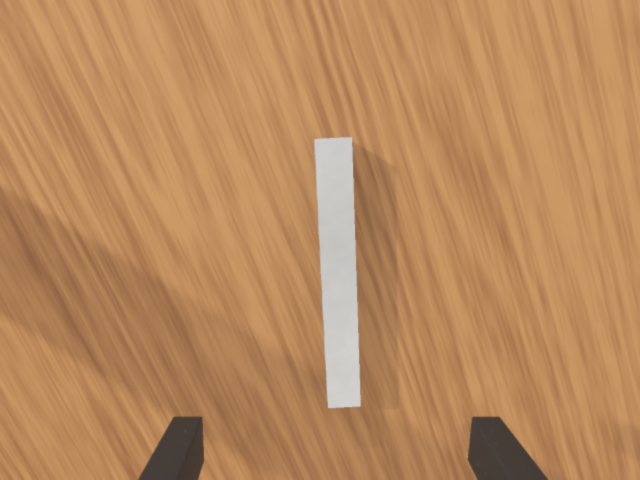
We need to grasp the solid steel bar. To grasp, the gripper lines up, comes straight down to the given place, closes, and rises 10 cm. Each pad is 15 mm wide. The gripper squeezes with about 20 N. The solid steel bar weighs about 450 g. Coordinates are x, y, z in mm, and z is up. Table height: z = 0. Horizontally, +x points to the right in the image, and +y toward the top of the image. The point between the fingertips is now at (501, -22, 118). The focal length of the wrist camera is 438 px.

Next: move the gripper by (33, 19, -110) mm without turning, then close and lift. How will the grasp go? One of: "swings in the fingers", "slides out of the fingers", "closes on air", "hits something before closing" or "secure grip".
secure grip

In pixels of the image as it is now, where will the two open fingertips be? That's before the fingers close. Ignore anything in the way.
(312, 272) and (459, 273)

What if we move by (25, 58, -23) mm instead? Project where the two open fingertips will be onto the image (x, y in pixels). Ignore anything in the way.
(289, 231) and (533, 234)

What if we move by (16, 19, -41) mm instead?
(267, 323) and (474, 325)
